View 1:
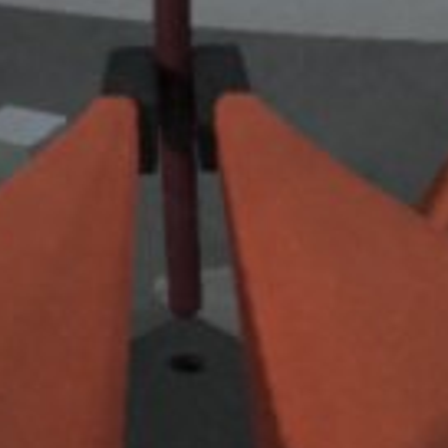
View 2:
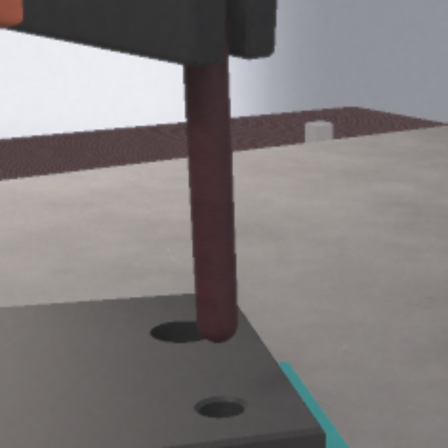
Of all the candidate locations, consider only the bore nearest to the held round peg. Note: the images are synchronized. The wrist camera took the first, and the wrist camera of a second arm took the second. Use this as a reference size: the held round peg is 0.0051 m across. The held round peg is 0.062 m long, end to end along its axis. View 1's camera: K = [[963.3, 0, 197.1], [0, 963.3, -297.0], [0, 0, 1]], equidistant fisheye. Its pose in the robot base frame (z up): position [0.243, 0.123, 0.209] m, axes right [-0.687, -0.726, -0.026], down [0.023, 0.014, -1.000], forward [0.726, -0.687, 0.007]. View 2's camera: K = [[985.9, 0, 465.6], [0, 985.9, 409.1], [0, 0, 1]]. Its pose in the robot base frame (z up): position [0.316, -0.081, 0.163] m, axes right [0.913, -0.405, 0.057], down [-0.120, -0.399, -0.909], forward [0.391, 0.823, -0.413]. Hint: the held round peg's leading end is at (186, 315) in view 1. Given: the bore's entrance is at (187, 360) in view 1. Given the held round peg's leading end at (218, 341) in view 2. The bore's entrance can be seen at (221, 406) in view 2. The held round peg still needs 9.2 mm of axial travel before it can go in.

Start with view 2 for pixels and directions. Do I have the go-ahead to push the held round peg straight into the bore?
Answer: Yes. It's lined up and straight, so slide it straight in.
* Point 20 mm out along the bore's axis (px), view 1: (183, 260)
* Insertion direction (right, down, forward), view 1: [0.03, 1.00, -0.01]
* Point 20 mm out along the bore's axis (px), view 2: (214, 259)
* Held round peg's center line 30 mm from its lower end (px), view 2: (207, 97)
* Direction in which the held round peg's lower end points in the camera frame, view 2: [-0.06, 0.91, 0.41]
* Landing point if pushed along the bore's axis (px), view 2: (221, 406)
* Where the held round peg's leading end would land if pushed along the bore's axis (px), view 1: (187, 360)
